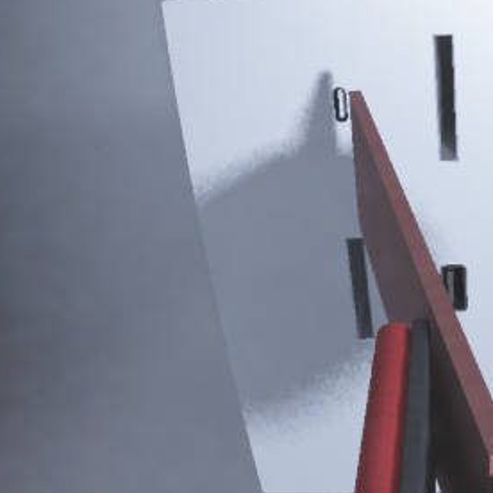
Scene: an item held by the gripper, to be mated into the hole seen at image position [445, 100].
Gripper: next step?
Tilt the item's tail end 14.2° left, pivoting on its tip. Shift the item 16 mm right and 5 mm towards the camera. Then guide it straight in.
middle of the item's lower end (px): [359, 159]
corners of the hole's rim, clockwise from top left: [434, 36], [451, 35], [456, 160], [440, 161]
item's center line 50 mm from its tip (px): [407, 297]
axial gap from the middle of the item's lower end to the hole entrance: 31 mm
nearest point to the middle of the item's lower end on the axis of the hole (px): [443, 148]
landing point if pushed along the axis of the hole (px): [374, 109]
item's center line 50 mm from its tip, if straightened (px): [322, 289]
